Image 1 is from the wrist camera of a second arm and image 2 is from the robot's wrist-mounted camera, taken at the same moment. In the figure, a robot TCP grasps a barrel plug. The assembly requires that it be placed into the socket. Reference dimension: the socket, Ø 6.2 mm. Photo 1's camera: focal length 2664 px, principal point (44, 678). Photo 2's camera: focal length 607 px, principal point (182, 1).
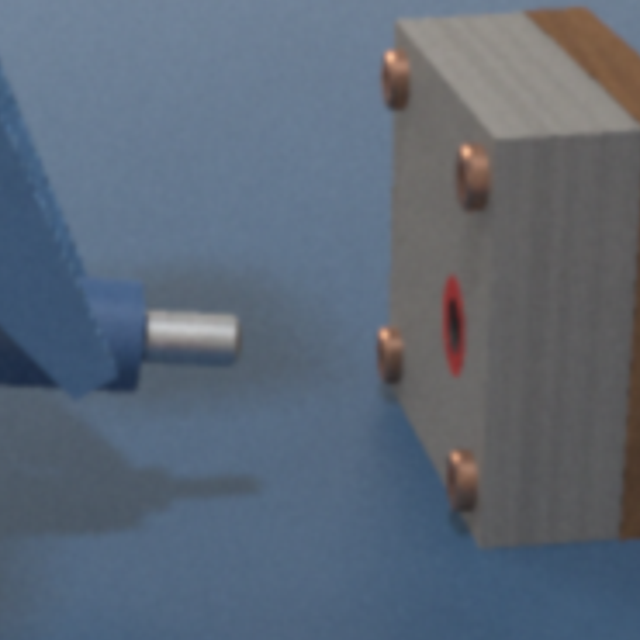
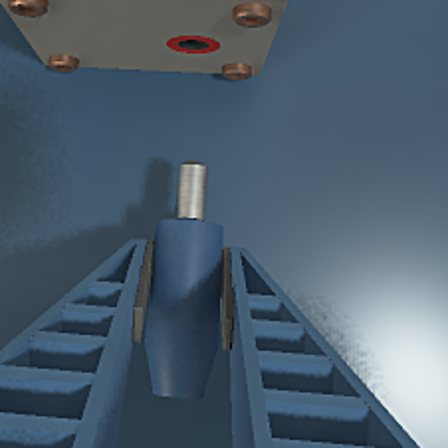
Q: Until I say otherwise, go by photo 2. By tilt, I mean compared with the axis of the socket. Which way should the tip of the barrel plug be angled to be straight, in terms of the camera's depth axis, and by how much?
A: Toward the camera, 7°
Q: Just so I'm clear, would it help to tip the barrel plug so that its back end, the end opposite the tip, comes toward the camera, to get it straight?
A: No
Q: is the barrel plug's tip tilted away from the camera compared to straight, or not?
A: yes
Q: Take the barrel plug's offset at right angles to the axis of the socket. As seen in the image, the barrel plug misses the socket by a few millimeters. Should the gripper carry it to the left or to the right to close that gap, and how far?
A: To the left, 1 mm
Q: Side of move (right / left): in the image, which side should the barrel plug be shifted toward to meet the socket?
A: Left
